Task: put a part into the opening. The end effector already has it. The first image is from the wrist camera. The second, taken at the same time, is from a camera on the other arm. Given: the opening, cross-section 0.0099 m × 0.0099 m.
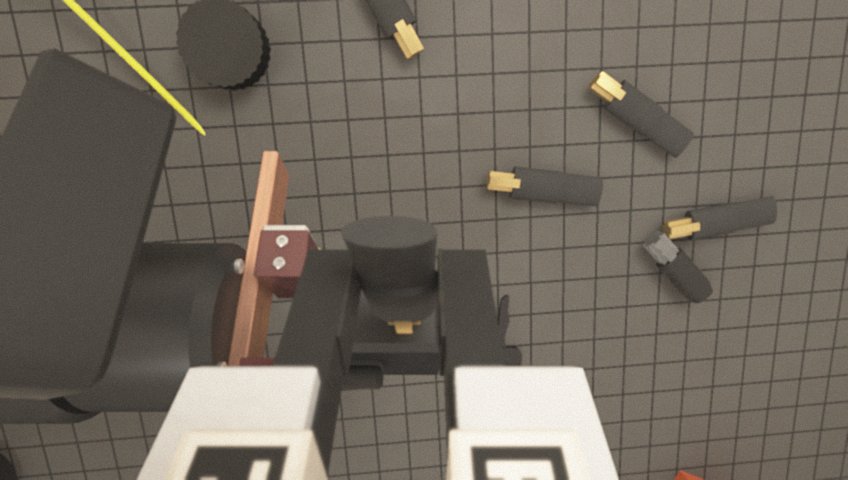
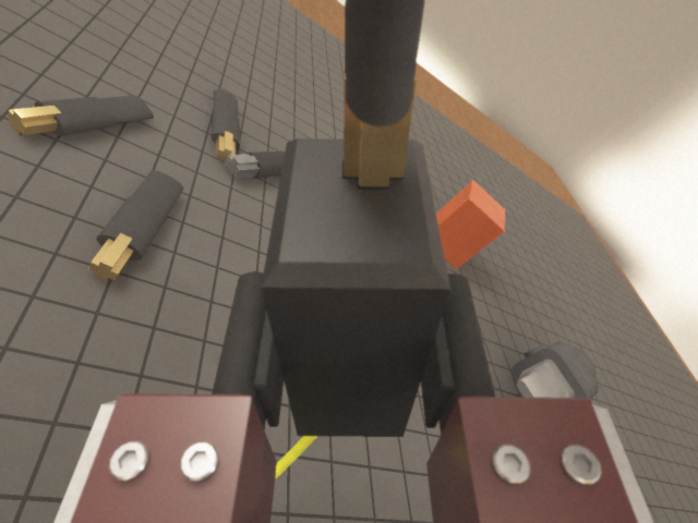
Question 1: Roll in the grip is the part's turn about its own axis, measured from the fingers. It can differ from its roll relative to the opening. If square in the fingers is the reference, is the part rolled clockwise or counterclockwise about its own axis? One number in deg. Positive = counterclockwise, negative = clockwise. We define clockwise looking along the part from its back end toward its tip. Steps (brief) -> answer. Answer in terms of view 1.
Across its tip, its midline runs from [389, 317] to [420, 317]
Square in the fingers, that would run from [389, 317] to [420, 317]
So it's rolled about 0°
So: 0
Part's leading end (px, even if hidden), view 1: [405, 317]
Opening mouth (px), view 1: [405, 317]
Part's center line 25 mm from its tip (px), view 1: [400, 294]
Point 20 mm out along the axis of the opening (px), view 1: [402, 299]
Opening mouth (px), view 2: [372, 169]
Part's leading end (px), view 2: [372, 169]
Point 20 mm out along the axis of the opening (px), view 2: [380, 44]
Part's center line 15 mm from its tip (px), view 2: [378, 80]
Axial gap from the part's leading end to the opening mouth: 0.2 mm
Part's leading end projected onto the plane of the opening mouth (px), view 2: [372, 169]
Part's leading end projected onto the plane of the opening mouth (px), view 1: [405, 317]
